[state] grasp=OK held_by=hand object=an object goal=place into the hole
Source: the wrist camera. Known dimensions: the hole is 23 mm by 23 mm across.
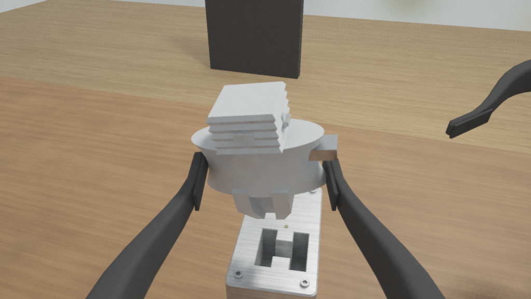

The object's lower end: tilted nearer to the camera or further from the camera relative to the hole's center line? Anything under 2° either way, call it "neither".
further

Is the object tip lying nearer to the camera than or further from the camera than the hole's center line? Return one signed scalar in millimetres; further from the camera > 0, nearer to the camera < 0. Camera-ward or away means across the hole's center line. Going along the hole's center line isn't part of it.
0.5

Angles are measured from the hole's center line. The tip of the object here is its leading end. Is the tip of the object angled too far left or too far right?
Too far right

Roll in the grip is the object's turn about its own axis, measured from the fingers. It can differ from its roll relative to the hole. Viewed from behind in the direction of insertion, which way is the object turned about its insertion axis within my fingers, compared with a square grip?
Clockwise

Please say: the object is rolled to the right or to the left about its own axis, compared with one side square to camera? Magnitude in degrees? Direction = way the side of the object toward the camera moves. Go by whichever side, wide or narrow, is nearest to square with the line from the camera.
20° left
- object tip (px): (272, 208)
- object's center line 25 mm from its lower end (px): (262, 165)
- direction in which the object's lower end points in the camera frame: [0.17, 0.78, 0.60]

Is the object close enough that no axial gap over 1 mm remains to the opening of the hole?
no
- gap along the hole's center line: 24.3 mm
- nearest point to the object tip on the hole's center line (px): (284, 209)
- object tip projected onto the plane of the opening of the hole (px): (272, 247)
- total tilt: 11°
